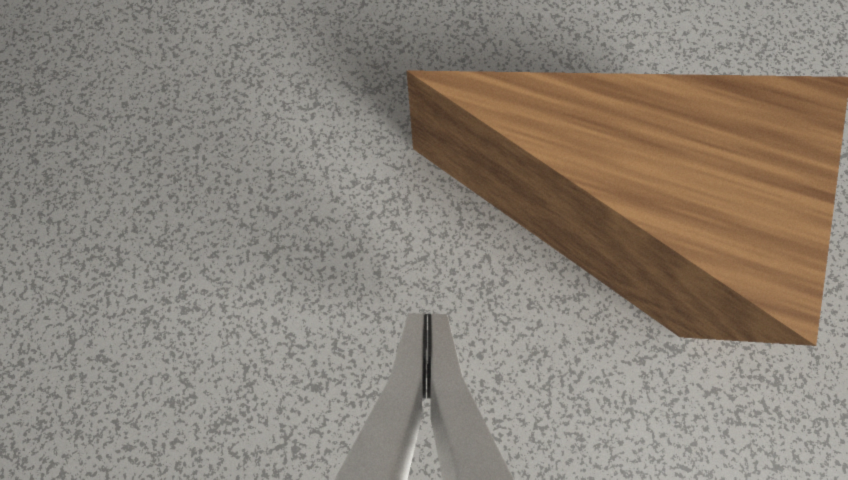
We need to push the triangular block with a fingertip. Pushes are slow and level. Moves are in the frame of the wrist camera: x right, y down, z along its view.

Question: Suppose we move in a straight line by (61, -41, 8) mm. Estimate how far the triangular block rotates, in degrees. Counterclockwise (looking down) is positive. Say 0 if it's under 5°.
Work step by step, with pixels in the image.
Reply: The push goes from (427, 332) to (632, 189).
In the image, it goes mostly right.
The center of mass is at (633, 187). Projected to the push's height, it's at (626, 191).
The push's line passes through the center of mass.
Pushing right, through the center of mass, slides it with almost no turn.
Answer: 0

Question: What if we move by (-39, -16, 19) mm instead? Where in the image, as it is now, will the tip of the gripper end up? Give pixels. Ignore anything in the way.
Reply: (307, 270)

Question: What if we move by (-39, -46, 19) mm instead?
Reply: (308, 176)
